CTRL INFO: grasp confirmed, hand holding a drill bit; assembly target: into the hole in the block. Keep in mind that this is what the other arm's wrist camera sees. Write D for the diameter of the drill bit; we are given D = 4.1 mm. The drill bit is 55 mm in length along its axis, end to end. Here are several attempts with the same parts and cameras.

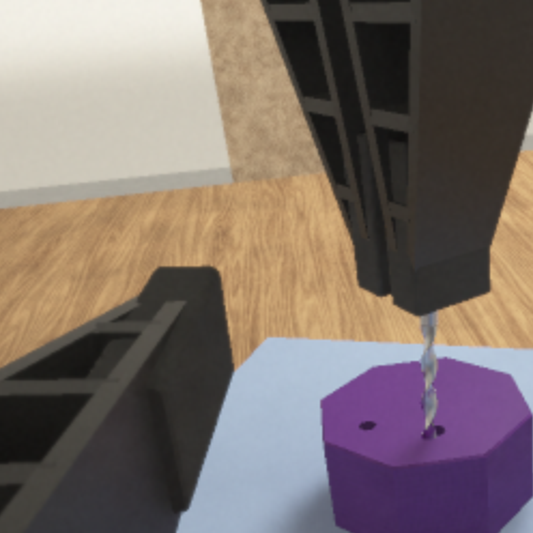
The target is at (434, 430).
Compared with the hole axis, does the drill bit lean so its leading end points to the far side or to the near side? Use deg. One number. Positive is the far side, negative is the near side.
-2

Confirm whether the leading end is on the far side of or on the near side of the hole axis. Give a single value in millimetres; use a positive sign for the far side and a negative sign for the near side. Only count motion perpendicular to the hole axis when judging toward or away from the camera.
-3.4

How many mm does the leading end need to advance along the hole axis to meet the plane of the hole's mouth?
0.3 mm

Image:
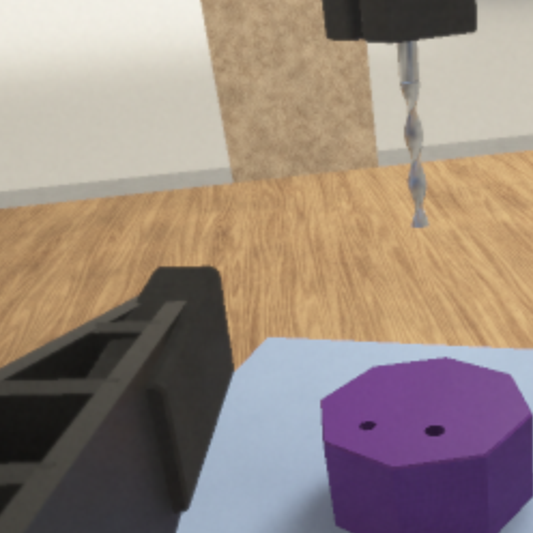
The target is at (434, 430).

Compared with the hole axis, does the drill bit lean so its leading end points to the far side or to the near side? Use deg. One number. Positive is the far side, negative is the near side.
0

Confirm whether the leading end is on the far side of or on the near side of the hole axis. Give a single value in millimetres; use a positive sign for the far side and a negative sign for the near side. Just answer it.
0.0

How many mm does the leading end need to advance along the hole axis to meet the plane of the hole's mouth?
52.8 mm

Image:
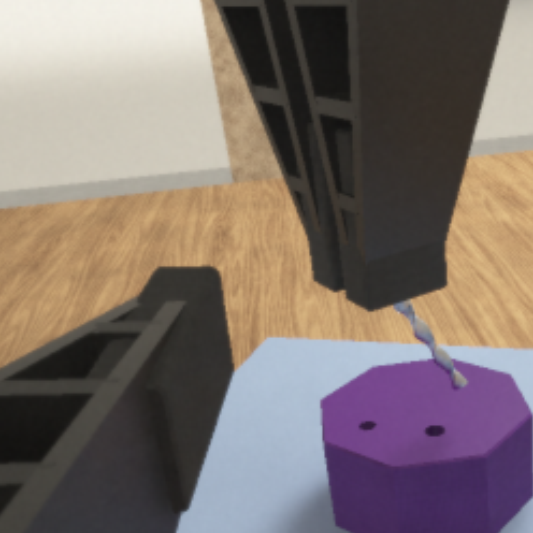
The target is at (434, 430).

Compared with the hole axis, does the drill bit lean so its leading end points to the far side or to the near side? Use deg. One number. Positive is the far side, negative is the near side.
18

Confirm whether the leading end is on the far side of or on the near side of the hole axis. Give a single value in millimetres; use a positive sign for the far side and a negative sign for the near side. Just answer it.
5.4

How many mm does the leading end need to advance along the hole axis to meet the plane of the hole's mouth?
9.4 mm

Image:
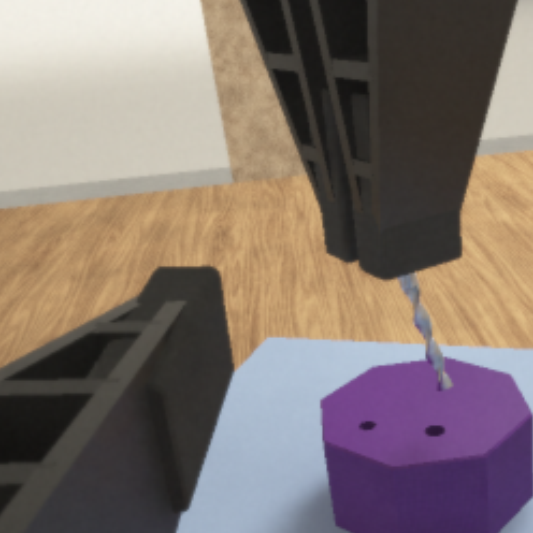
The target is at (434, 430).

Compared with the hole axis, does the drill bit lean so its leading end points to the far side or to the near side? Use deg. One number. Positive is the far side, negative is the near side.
9

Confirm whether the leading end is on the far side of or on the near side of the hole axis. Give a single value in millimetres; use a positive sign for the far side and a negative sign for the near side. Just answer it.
1.6

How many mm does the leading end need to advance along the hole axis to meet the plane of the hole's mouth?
11.3 mm

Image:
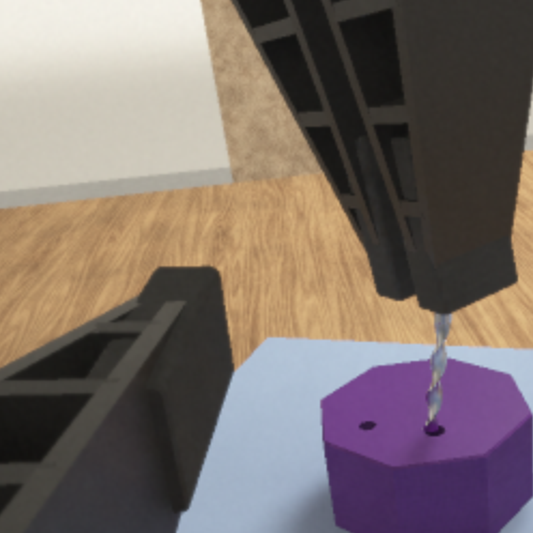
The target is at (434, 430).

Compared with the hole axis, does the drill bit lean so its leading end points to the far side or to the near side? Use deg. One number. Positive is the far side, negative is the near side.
3

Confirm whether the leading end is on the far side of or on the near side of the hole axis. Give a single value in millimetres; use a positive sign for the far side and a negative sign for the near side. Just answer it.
-1.9

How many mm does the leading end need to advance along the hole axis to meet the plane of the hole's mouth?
1.7 mm
